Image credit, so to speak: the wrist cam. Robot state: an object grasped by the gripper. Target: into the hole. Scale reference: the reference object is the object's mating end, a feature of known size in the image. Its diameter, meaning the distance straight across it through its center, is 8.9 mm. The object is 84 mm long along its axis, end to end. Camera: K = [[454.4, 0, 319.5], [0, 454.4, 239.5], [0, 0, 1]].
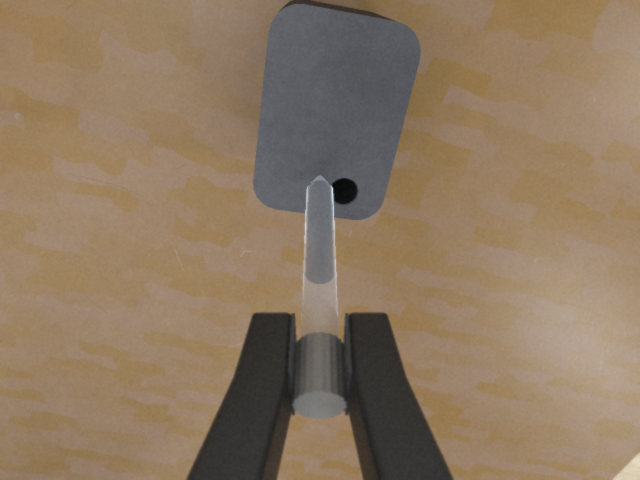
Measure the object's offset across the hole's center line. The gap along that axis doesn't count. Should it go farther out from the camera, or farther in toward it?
Farther out from the camera, 7.5 mm.
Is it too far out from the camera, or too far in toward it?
Too far in toward the camera, 7.5 mm.
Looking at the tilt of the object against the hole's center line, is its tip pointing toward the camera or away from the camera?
toward
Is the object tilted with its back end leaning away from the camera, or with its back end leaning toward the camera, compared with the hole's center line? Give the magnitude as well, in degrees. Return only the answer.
away, 11°
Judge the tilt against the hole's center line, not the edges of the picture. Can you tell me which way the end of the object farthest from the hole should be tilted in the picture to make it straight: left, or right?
Right
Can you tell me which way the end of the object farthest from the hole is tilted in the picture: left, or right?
Left
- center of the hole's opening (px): [343, 191]
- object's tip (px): [319, 178]
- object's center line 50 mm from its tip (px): [319, 283]
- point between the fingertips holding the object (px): [319, 336]
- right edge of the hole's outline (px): [357, 189]
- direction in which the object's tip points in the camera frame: [0.00, -0.65, 0.76]
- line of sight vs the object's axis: 33°
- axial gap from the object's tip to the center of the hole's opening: 2.5 mm
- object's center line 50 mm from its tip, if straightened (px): [326, 252]
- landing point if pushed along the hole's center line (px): [319, 175]
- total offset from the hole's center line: 10.7 mm
